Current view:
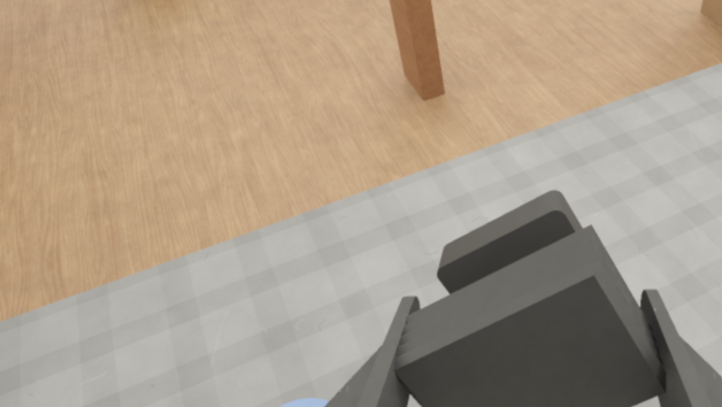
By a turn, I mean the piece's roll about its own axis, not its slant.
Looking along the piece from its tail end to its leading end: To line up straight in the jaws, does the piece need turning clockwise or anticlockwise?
clockwise

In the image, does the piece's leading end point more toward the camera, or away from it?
away
